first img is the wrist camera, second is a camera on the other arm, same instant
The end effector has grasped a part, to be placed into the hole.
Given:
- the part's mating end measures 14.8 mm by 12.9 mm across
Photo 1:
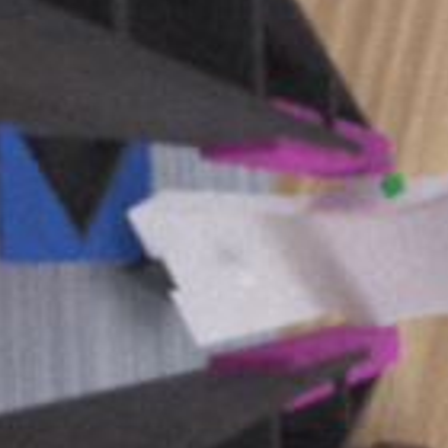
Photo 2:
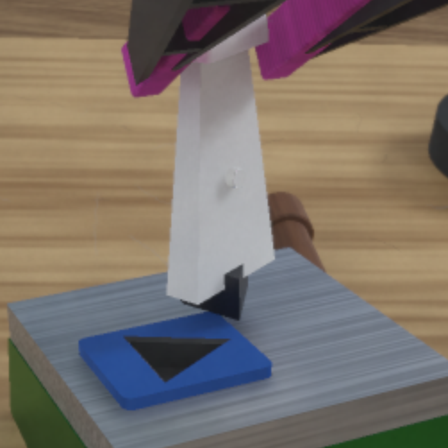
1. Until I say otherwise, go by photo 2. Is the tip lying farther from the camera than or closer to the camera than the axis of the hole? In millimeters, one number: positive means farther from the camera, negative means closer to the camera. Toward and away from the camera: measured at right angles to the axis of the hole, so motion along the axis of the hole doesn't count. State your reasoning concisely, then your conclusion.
Photo 2: tip at (222, 304), hole at (172, 352)
Photo 1: tip at (161, 270), hole at (79, 169)
Let g be the gap along the axis, d the offset away from photo 2's camera, and s the offset to the right in photo 2
s ≈ 9.9 mm
In photo 2 it looks 9.1 mm out along the axis: 0.89 g + 0.46 d - 0.01 s = 9.1
In photo 1 it looks 19.4 mm across the axis (down is positive): 0.58 d + 0.82 s = 19.4
Solving: g = 0.3 mm, d = 19.5 mm
=> +19.5
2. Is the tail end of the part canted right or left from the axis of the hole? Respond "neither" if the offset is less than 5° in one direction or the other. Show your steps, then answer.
Tip at (222, 304)
30 mm back along its center line: (218, 160)
If it were straight, that would be at (221, 160)
The difference has a component of 3.1 px left
At about 5.3 px/mm, that's 3.1 / 5.3 = 0.6 mm
Its tail end leans asin(0.6 / 30) = 1° that way, so its tip points right
=> neither
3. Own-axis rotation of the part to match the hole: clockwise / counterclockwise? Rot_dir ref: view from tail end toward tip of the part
Clockwise
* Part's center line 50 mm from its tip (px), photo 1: (355, 252)
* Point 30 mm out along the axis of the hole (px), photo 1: (181, 149)
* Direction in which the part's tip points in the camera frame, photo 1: [-0.70, 0.08, 0.71]
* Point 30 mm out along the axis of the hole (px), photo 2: (168, 198)
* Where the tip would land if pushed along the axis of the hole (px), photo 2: (222, 306)
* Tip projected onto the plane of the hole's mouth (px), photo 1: (160, 270)
